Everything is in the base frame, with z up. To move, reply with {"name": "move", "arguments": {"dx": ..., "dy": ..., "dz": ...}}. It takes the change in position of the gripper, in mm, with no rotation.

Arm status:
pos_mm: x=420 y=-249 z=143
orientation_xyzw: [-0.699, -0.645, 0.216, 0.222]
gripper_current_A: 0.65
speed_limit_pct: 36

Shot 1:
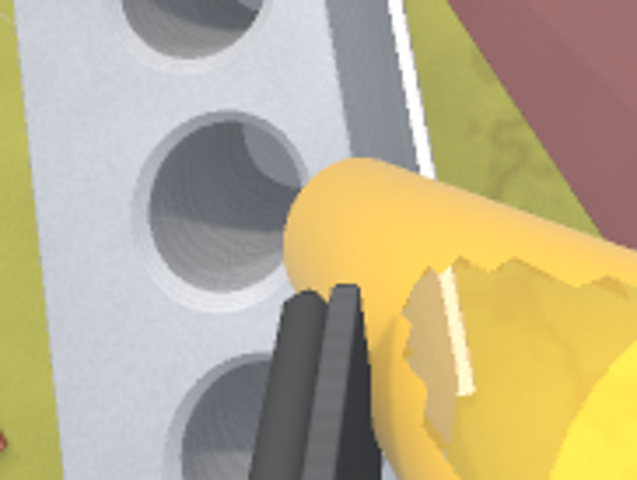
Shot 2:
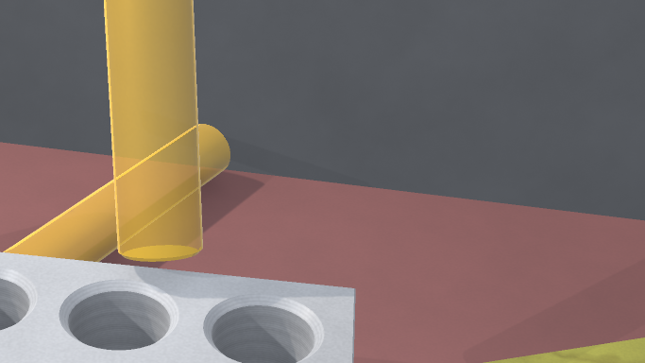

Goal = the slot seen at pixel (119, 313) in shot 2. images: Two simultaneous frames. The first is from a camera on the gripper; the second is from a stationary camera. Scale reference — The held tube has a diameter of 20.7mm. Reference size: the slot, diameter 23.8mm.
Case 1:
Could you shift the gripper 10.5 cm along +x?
{"name": "move", "arguments": {"dx": 105, "dy": 0, "dz": 0}}
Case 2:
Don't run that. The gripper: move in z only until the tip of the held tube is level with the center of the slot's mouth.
{"name": "move", "arguments": {"dx": 0, "dy": 0, "dz": -5}}
